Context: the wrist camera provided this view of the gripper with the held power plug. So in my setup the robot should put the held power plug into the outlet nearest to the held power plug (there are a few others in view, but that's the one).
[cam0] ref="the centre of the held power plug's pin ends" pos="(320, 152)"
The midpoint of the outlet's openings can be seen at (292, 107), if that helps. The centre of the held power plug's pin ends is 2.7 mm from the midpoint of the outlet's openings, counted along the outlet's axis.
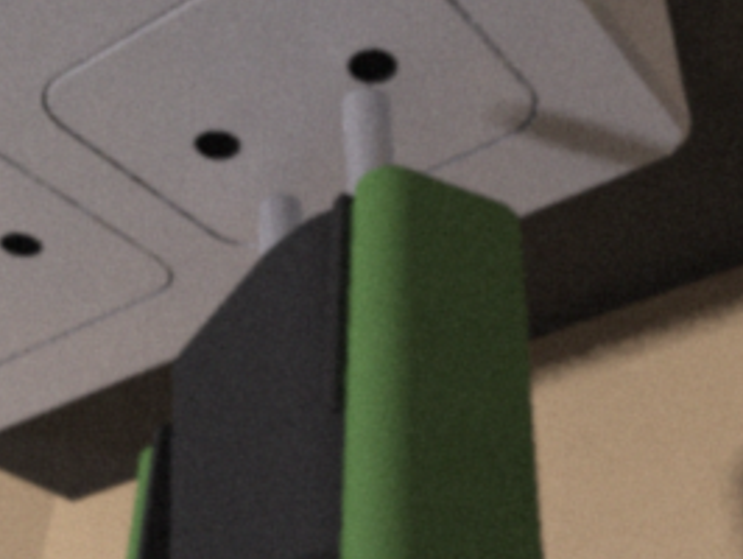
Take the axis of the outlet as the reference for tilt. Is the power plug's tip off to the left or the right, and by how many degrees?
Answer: The left, 3.8°
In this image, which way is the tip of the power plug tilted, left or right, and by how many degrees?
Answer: Left, 3.8 degrees
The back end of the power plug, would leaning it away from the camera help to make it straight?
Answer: No
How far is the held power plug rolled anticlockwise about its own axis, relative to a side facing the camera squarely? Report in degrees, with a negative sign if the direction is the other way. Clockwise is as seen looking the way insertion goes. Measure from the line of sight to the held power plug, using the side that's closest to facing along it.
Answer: -27.6
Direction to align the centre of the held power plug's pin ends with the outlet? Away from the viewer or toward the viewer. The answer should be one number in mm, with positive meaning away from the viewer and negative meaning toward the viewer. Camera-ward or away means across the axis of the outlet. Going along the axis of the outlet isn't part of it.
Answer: -3.4
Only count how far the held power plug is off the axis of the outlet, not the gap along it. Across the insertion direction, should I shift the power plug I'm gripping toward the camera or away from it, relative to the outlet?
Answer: I should shift it toward the camera.
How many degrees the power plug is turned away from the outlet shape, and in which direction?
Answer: 26.7° counterclockwise
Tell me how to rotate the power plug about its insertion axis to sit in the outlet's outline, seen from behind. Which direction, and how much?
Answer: Clockwise, 26.7 degrees
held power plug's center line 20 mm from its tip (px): (331, 338)
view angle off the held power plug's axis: 55.5°
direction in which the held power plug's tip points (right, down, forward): [-0.08, -0.87, 0.48]
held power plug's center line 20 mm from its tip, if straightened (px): (316, 327)
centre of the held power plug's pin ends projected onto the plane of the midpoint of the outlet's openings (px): (321, 132)
